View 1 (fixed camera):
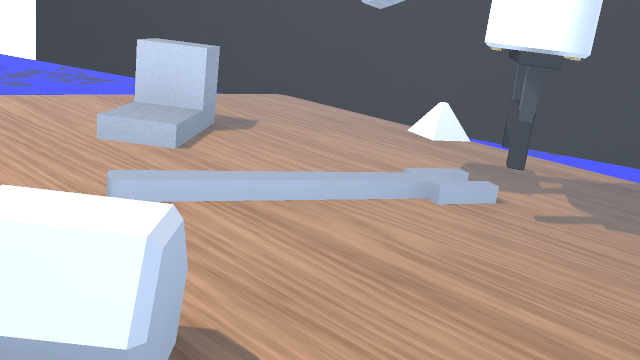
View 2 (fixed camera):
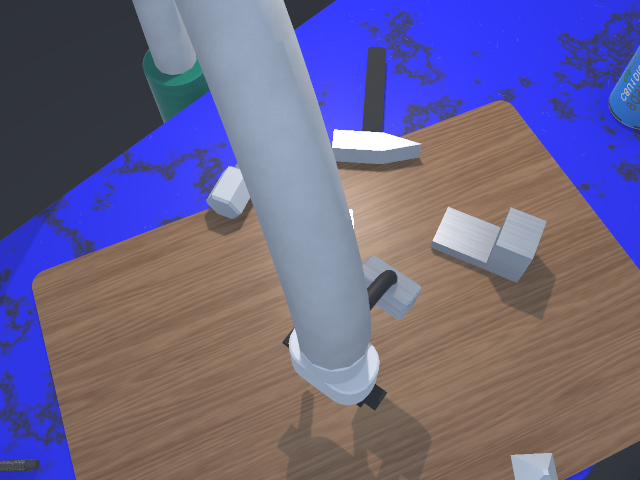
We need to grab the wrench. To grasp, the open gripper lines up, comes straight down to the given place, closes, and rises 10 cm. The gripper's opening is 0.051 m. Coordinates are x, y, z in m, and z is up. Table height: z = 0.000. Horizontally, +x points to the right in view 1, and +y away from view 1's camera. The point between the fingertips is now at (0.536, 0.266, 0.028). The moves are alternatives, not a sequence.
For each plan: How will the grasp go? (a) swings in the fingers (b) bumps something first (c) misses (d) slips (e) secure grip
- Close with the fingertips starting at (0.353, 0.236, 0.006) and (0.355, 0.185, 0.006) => a
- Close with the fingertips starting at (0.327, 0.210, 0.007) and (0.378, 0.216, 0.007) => b
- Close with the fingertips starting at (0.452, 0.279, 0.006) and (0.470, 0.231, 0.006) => e
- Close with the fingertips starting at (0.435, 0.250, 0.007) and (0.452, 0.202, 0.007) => b
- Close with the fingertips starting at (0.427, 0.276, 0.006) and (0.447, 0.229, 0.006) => e
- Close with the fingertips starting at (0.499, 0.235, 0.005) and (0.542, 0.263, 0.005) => c
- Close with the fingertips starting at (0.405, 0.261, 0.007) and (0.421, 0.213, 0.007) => e
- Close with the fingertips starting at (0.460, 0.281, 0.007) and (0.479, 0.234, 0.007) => e
